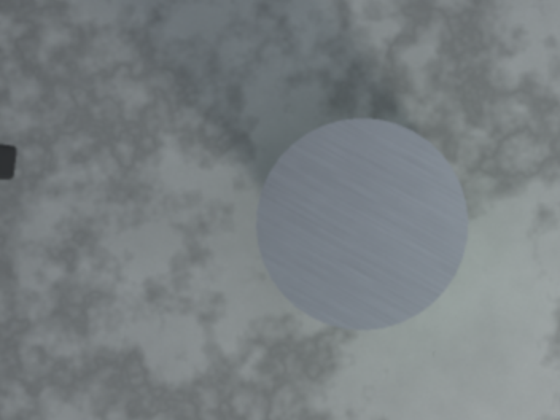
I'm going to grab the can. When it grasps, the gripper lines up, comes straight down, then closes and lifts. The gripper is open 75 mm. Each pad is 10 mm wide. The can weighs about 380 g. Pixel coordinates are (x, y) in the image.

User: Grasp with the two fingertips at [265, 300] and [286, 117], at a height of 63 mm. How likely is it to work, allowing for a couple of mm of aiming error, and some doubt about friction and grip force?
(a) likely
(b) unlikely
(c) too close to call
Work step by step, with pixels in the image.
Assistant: Way in: clear.
The fingers overlap it by 47 mm from their tips.
They meet a corner or a slope.
That's too steep for friction to hold.
Answer: b
